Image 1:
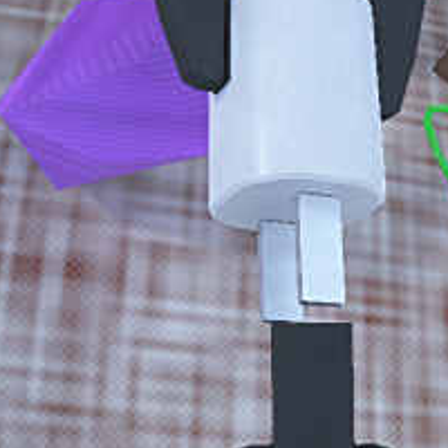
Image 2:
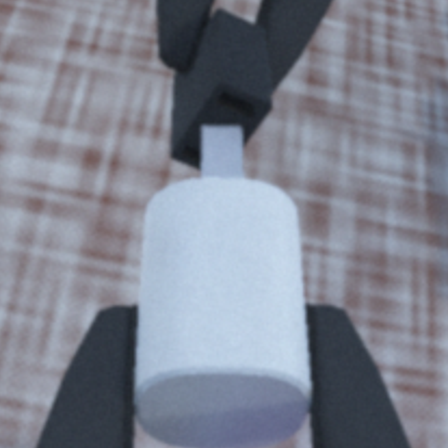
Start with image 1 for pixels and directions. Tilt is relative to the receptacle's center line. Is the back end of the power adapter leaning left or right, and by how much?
Left, 2°
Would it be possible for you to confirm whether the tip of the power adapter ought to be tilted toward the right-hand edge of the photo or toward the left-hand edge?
It ought to be tilted toward the left-hand edge.
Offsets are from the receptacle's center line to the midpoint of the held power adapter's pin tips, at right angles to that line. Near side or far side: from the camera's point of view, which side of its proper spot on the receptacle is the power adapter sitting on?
Far side
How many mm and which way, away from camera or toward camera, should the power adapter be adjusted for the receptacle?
3 mm toward the camera.
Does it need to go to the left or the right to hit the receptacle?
right
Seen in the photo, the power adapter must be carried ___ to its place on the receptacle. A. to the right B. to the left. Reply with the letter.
A
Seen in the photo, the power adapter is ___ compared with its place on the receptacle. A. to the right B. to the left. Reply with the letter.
B
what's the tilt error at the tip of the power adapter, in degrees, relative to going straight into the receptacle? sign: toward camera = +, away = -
+6°
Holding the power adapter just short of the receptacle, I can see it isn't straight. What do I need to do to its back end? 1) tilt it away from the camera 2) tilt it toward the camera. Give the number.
2
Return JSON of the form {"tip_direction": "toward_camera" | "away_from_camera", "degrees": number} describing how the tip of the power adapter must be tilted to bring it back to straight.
{"tip_direction": "away_from_camera", "degrees": 6}
